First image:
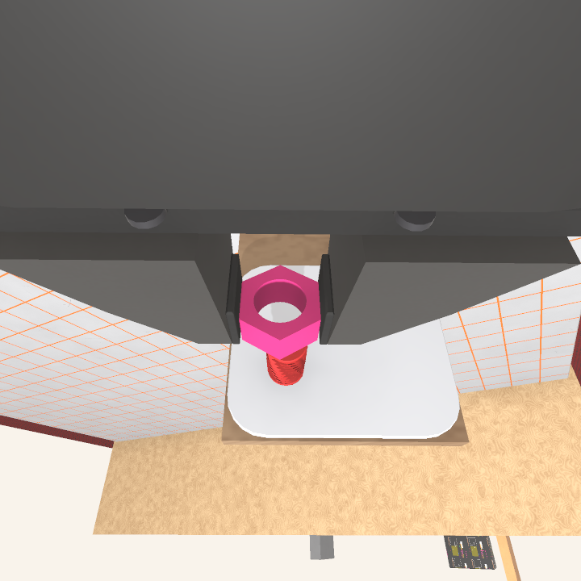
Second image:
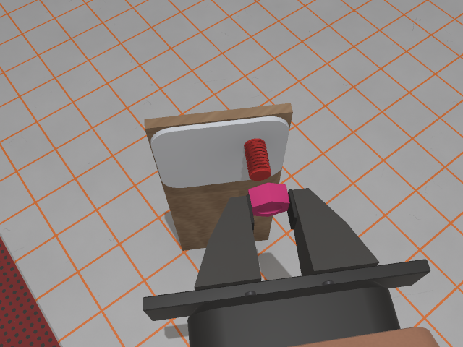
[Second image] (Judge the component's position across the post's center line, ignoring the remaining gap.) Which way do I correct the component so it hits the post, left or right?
left

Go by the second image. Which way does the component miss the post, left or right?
right

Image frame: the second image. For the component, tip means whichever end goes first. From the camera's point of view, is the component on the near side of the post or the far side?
The far side.

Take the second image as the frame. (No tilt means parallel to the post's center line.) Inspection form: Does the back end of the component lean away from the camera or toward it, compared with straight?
The back end leans 3° away from the camera.

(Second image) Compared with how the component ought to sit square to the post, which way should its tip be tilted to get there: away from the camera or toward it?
Away from the camera

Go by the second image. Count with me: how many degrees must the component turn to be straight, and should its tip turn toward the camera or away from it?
3 degrees, away from the camera.
